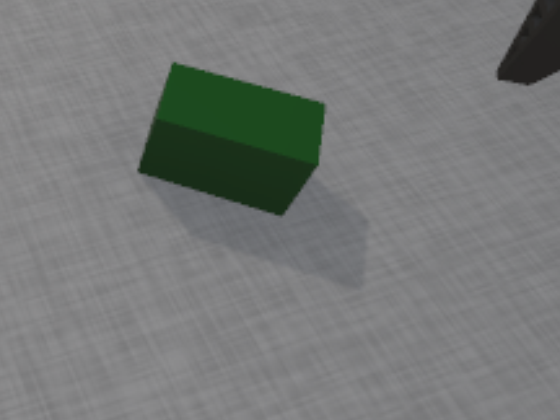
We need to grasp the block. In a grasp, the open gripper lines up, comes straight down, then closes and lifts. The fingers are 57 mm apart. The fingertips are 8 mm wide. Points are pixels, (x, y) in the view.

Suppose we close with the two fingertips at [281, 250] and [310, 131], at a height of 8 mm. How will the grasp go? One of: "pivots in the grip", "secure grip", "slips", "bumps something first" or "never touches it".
secure grip
